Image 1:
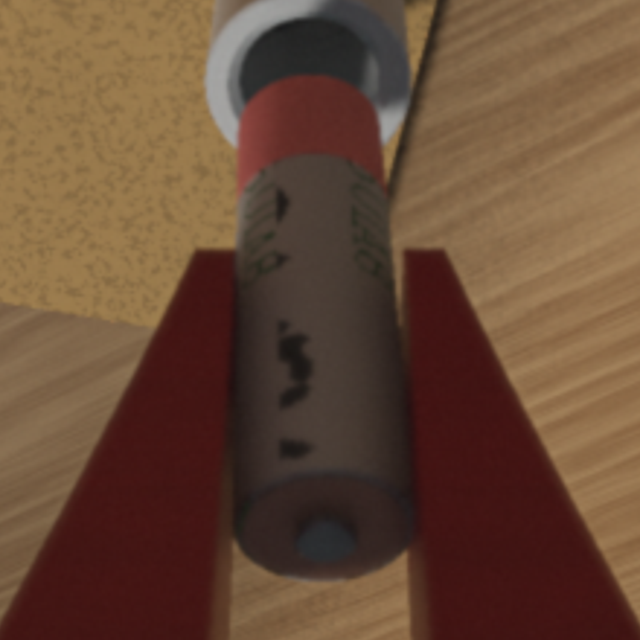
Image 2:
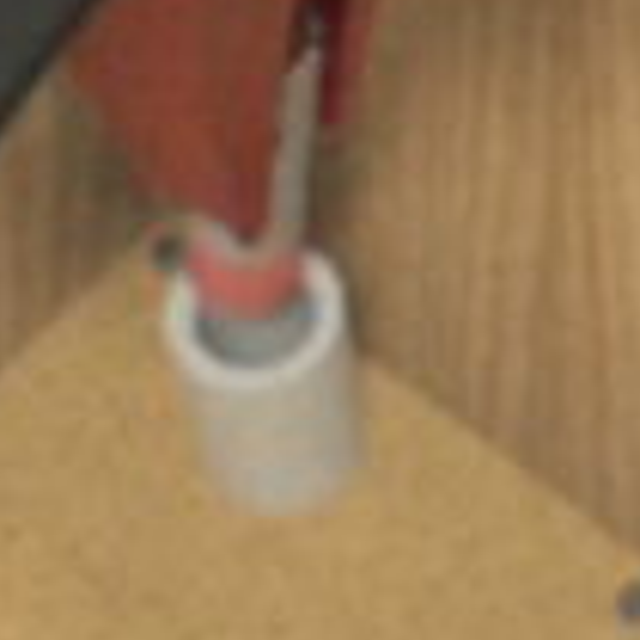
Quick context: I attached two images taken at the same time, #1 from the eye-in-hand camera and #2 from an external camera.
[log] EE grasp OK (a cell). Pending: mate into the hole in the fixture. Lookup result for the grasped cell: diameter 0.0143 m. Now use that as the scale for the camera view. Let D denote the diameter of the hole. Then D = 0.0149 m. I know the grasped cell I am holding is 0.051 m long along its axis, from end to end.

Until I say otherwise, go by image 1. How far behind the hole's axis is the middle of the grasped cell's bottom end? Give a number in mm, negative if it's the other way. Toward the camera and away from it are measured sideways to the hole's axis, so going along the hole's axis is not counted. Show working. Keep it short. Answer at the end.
Image 1: tip at (309, 131), hole at (308, 87)
Image 2: tip at (241, 261), hole at (253, 308)
Let g be the gap along the axis, d the offset away from image 1's camera, and s the offset to the right in image 1
s ≈ 0.1 mm
In image 1 it looks 4.4 mm out along the axis: 0.45 g + 0.89 d = 4.4
In image 2 it looks 5.8 mm out along the axis: 0.55 g - 0.57 d + 0.61 s = 5.8
Solving: g = 10.2 mm, d = -0.2 mm
So: -0.2

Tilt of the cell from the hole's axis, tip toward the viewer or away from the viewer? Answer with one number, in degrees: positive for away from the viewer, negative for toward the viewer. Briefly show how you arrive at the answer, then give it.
Tip at (309, 131)
50 mm back along its center line: (325, 531)
If it were straight, that would be at (306, 456)
The difference has a component of 80.6 px away from the viewer
At about 9.92 px/mm, that's 80.6 / 9.92 = 8.1 mm
Its tail end leans asin(8.1 / 50) = 9° that way, so its tip points toward the viewer
So: -9

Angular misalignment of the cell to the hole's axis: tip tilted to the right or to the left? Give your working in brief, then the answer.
Tip at (309, 131)
50 mm back along its center line: (325, 531)
If it were straight, that would be at (306, 456)
The difference has a component of 19.6 px to the right
At about 13.24 px/mm, that's 19.6 / 13.24 = 1.5 mm
Its tail end leans asin(1.5 / 50) = 2° that way, so its tip points to the left
So: Left
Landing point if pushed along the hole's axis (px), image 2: (251, 307)
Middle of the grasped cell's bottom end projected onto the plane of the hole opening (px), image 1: (309, 84)
